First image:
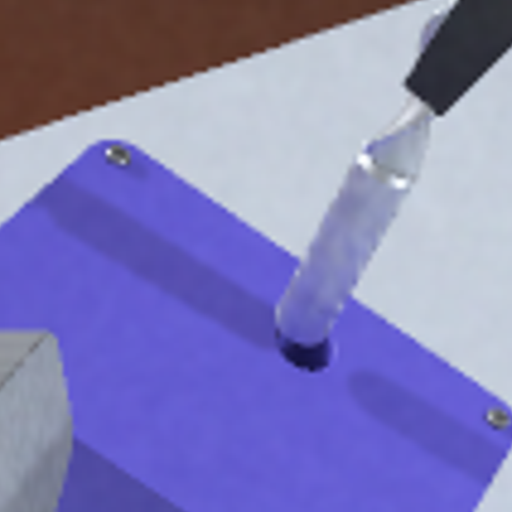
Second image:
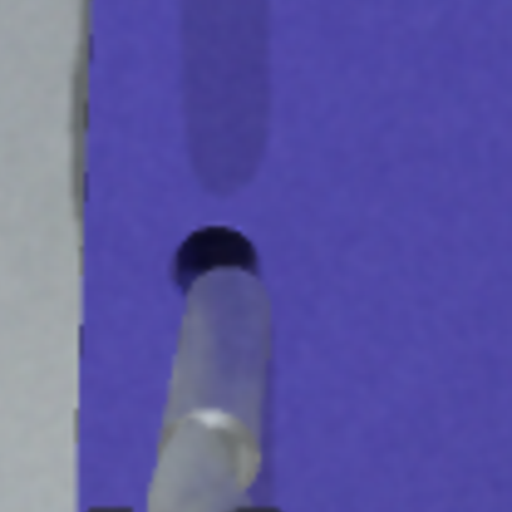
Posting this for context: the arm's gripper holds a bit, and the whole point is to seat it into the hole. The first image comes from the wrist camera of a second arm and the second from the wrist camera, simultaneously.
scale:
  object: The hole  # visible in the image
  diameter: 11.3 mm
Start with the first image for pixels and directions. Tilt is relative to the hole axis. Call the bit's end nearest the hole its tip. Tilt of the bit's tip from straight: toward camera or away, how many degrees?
Toward, 4°
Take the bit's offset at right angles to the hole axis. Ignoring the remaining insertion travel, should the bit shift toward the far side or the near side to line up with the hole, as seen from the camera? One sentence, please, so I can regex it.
It should shift toward the far side.
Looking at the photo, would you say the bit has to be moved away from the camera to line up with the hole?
Yes
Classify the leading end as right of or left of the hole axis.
left
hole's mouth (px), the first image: (307, 345)
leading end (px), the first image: (299, 325)
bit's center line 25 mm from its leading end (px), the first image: (347, 238)
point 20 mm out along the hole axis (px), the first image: (342, 282)
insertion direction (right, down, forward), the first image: [-0.40, 0.51, 0.76]
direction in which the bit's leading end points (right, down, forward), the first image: [-0.42, 0.56, 0.71]
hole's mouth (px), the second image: (216, 268)
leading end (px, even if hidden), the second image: (228, 303)
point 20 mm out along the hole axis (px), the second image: (219, 325)
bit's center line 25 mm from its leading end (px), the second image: (218, 383)
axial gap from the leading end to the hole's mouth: 5 mm
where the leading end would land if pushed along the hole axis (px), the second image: (227, 289)
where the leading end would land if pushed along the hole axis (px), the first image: (291, 341)
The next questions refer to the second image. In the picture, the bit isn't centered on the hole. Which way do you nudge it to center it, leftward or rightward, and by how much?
Leftward, 1 mm
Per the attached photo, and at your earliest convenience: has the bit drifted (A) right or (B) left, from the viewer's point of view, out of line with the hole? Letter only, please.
A
